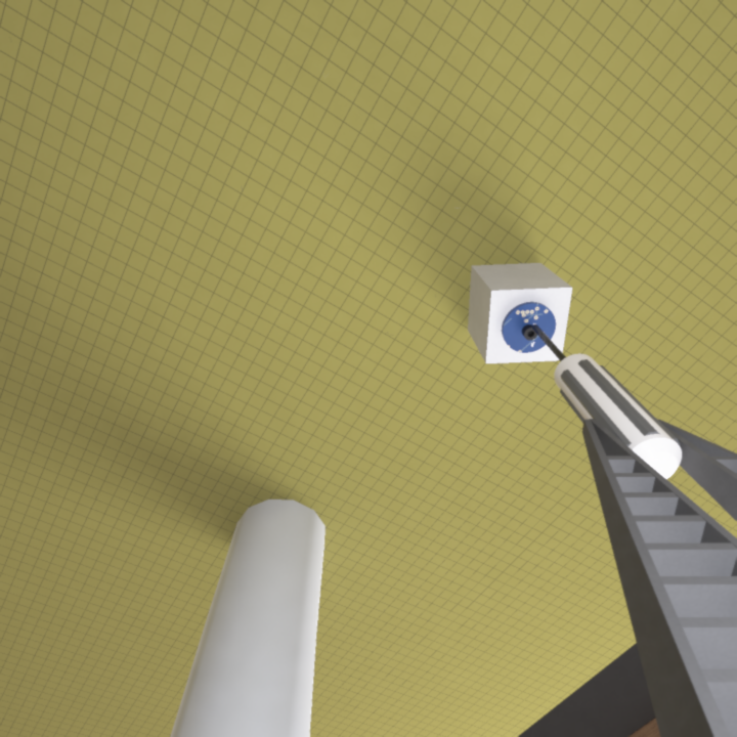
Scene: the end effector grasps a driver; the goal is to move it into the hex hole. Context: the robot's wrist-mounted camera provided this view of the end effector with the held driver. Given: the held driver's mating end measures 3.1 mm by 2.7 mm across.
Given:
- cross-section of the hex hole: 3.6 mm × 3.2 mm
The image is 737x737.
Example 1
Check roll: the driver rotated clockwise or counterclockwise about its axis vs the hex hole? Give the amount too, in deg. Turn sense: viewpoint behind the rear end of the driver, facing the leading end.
Can't tell exactly from this view: somewhere between 37 deg clockwise and 5 deg counterclockwise. I'd look again from closer, or from another side.
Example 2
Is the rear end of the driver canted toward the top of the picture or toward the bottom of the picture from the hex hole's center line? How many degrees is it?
0 deg
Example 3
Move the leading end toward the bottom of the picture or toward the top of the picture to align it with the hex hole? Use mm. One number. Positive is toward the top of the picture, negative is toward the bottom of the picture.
-5
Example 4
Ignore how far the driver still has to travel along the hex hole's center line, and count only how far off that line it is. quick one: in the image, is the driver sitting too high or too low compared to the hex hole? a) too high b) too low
a
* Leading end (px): [534, 326]
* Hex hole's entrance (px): [531, 334]
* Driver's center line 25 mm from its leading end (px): [552, 347]
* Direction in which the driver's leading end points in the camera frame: [-0.03, -0.45, 0.89]
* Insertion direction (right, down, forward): [-0.03, -0.45, 0.89]
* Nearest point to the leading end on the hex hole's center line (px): [532, 336]
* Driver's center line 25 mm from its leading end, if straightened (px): [552, 347]
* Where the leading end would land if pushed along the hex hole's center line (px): [533, 324]
